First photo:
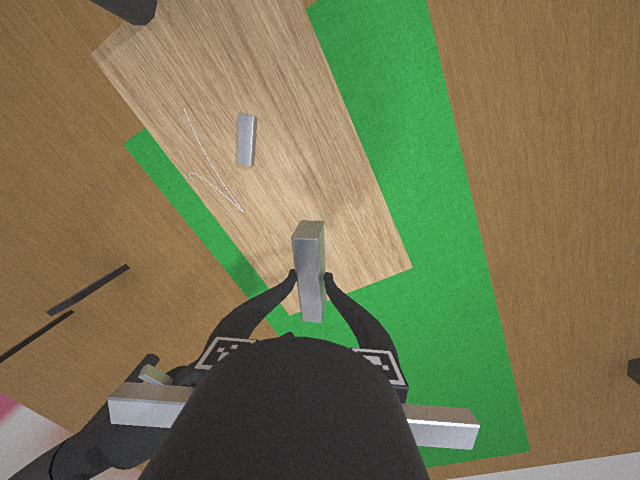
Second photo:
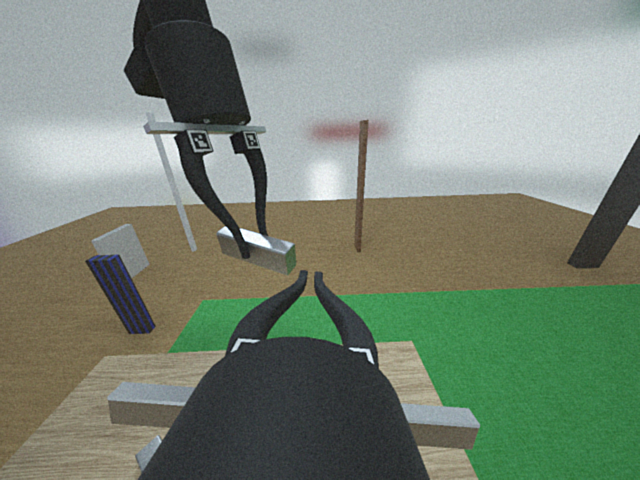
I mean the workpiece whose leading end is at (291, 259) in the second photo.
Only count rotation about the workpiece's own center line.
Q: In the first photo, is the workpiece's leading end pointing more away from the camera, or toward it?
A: away

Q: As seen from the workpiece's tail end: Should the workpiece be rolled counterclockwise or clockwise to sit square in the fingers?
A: counterclockwise

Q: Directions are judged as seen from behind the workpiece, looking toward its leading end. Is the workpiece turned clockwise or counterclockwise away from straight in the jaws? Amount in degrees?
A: 8° clockwise

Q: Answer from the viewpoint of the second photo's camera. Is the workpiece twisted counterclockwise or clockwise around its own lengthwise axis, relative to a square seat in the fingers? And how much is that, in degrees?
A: 8° counterclockwise
